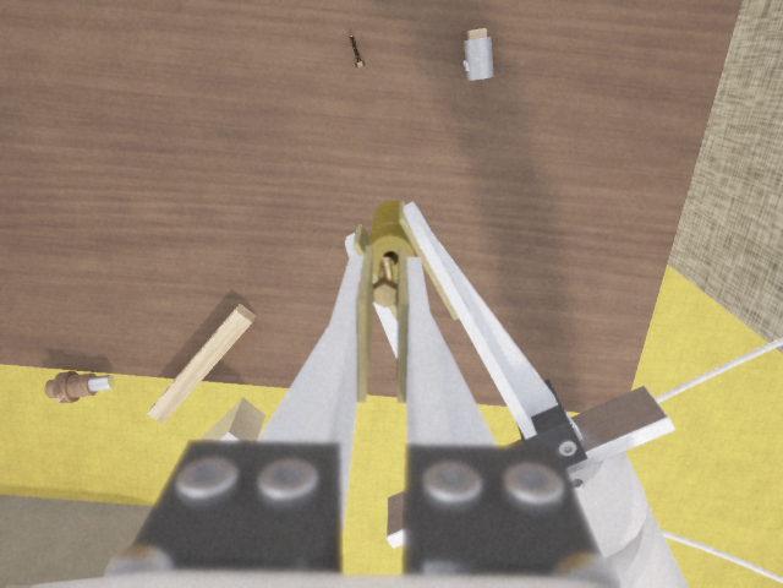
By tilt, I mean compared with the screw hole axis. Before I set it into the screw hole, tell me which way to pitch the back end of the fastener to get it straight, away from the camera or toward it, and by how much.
Toward the camera by 3°
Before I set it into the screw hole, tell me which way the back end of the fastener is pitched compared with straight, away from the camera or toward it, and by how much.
Away from the camera by 3°
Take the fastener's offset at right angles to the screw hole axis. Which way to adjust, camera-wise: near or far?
Far.
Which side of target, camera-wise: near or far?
Near.
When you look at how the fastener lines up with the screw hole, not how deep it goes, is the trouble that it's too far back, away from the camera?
No
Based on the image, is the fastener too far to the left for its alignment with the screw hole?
Yes
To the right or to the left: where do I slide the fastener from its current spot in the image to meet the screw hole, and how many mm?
To the right, 1 mm
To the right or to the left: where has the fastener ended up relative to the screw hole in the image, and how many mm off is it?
To the left, 1 mm
